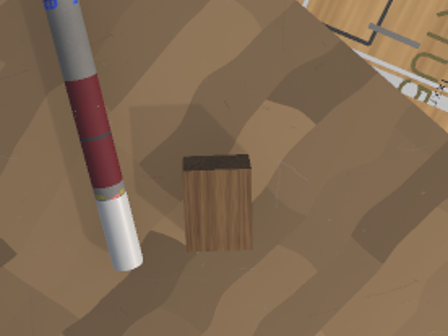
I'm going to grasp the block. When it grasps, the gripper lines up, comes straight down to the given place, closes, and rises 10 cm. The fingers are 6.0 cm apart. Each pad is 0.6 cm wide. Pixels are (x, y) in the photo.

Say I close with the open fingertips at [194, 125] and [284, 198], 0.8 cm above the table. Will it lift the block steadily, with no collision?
No.
